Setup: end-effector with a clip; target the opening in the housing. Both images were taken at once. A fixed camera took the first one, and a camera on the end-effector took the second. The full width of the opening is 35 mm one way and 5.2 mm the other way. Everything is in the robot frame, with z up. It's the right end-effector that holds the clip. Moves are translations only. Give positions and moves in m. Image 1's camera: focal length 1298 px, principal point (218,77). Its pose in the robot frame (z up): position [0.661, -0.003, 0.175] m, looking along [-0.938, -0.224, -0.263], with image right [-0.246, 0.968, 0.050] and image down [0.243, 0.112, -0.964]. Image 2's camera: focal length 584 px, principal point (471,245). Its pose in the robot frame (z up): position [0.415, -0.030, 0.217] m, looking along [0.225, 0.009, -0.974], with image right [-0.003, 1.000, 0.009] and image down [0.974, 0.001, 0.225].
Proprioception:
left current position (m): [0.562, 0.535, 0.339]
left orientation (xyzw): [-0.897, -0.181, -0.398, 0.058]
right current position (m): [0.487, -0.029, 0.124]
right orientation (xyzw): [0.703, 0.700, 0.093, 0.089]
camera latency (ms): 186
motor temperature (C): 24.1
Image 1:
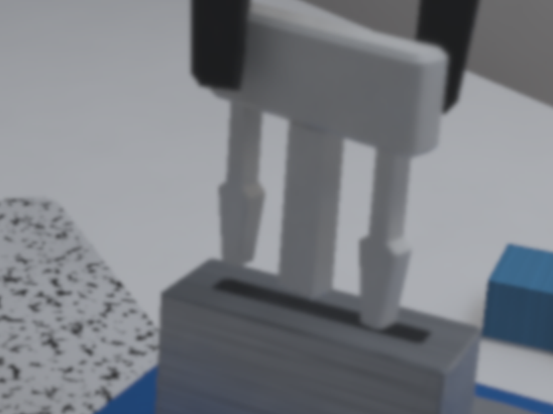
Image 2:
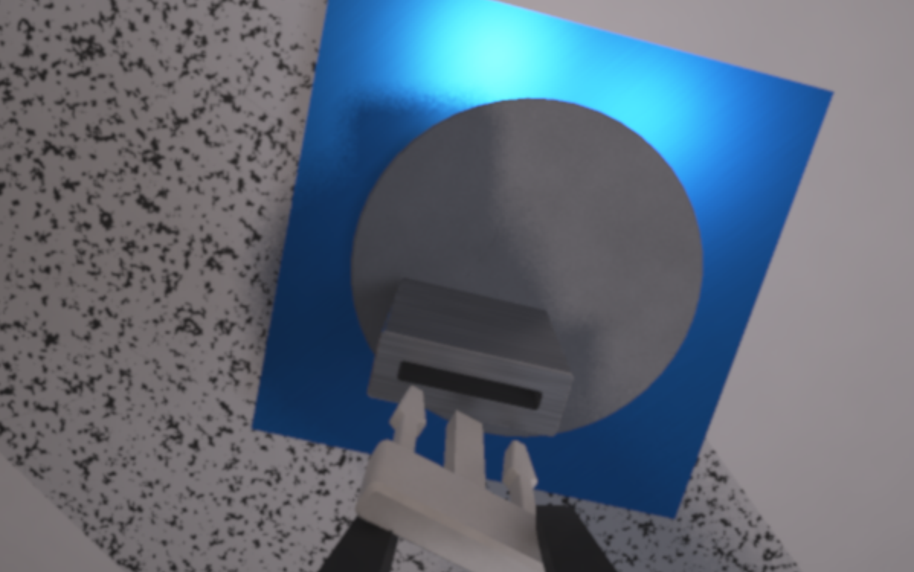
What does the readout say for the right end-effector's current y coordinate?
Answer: -0.029
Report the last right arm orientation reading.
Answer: [0.703, 0.700, 0.093, 0.089]
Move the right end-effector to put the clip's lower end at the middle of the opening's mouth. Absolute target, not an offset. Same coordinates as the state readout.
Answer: [0.481, -0.028, 0.118]
